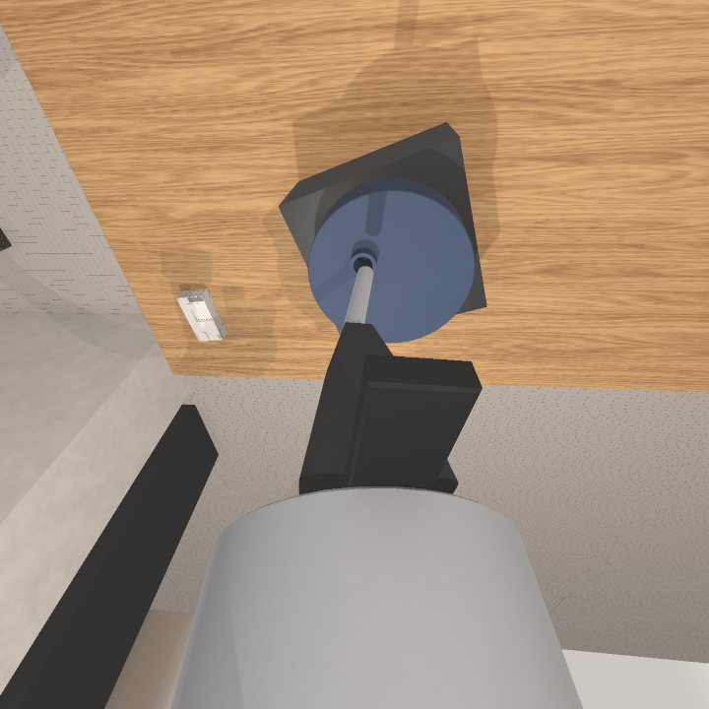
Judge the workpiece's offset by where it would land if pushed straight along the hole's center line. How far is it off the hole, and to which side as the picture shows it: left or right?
2.0 mm to the right
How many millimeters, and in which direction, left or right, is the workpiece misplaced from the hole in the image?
2.0 mm, right
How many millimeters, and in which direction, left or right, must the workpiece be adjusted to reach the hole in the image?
2.0 mm, left
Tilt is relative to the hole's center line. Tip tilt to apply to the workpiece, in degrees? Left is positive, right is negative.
+2°
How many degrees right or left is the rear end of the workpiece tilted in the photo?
2° left.
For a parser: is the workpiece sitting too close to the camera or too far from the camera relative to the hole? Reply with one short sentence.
It is too close to the camera.
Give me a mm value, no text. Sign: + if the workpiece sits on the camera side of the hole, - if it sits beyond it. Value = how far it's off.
3.6
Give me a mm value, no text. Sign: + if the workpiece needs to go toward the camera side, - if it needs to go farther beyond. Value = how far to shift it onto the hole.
-3.6
